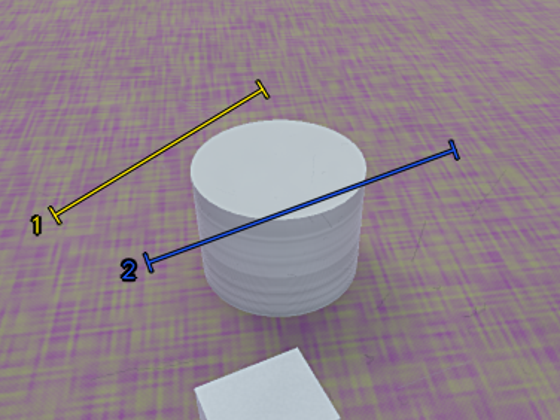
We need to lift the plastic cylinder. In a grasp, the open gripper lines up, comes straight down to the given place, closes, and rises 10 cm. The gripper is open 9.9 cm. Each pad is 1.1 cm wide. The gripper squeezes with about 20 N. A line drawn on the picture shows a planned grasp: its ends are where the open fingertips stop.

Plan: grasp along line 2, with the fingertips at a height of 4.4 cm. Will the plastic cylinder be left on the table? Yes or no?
Yes
